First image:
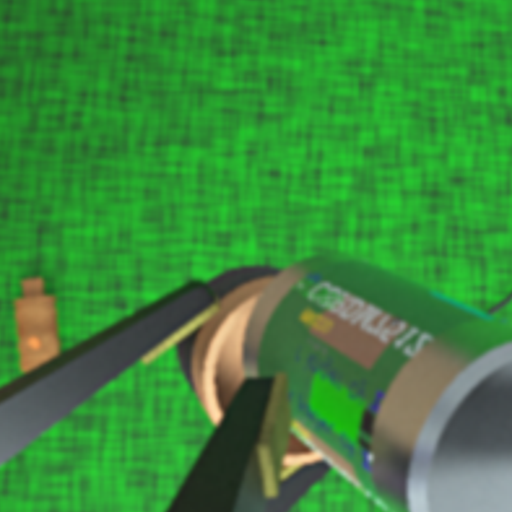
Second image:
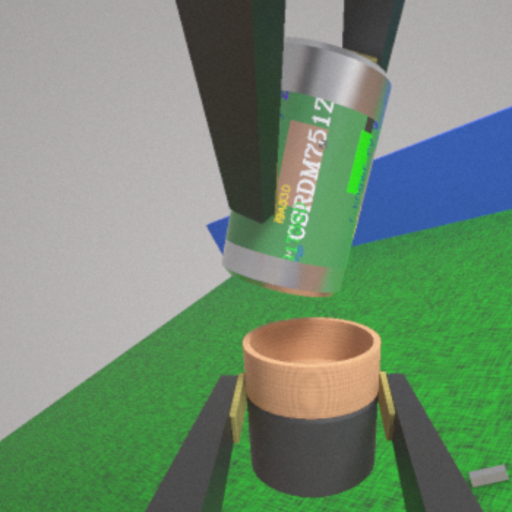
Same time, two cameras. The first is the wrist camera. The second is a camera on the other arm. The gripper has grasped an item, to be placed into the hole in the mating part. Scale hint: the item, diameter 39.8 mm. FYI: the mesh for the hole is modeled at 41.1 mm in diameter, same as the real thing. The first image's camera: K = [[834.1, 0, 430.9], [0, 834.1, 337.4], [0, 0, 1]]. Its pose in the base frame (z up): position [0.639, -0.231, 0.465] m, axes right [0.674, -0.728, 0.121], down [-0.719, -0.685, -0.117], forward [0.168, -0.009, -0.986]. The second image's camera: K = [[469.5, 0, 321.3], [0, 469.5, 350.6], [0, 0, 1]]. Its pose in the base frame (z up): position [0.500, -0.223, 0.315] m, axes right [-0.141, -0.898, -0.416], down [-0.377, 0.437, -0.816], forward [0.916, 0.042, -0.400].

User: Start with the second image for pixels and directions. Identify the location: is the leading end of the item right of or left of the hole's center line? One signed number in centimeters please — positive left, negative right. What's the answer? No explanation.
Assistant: +0.99

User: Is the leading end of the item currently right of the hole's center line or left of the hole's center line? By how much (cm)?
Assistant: left, 0.99 cm

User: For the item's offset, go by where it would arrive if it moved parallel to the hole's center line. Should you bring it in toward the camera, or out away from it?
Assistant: In toward the camera

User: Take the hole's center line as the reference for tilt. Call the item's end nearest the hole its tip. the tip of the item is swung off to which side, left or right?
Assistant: left

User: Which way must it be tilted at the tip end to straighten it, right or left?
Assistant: right
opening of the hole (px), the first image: (298, 376)
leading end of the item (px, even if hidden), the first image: (321, 336)
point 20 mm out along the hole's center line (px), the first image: (322, 395)
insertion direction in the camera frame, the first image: [-0.42, -0.18, 0.89]
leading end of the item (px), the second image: (280, 281)
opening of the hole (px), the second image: (311, 338)
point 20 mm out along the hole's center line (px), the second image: (311, 279)
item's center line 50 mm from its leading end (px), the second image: (315, 120)
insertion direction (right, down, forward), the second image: [0.00, 0.92, 0.38]
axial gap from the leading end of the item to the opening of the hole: 1.77 cm
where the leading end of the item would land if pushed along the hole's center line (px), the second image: (282, 330)
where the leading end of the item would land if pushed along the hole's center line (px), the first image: (299, 323)
